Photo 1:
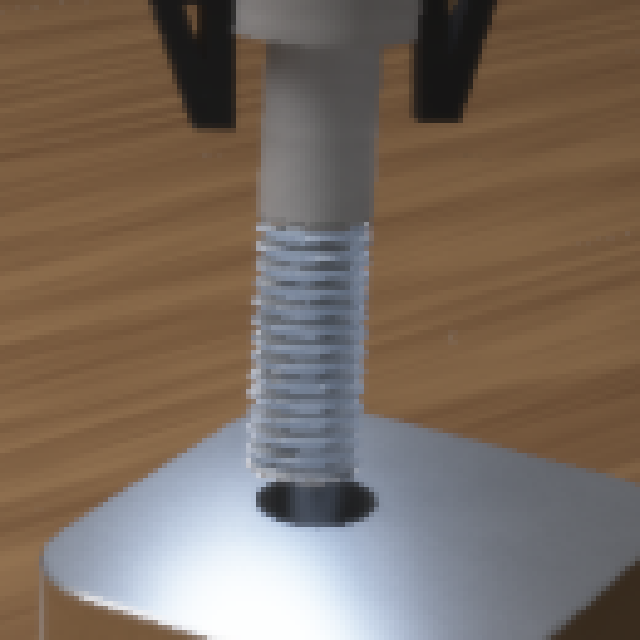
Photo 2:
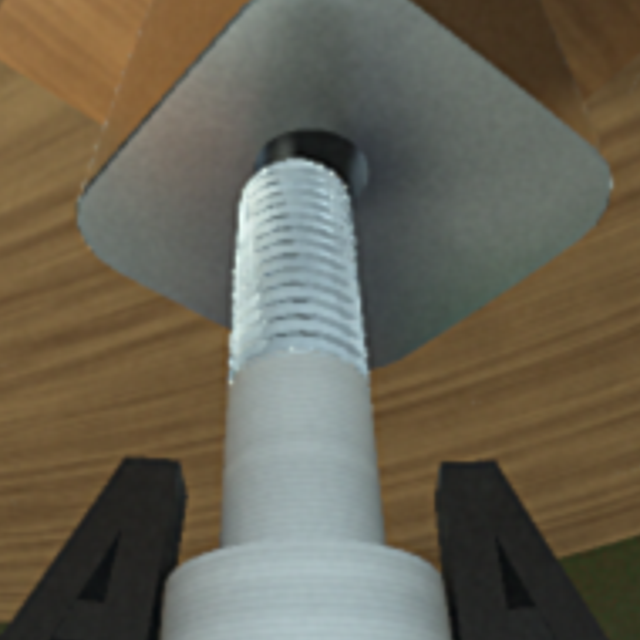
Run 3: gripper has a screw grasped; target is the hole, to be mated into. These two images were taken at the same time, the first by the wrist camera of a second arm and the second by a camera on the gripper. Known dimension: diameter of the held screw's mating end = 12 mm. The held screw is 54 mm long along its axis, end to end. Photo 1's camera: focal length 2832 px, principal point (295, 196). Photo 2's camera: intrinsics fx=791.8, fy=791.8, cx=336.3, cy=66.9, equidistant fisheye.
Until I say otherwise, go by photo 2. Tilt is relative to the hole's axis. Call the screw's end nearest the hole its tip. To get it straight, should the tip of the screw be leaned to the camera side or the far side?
Lean it 7° to the camera side.

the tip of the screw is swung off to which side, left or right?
left

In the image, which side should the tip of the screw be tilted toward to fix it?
Right

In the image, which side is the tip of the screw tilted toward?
Left

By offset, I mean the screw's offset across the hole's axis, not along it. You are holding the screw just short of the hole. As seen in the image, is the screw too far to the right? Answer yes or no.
No

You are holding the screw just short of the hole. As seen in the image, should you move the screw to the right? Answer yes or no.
Yes
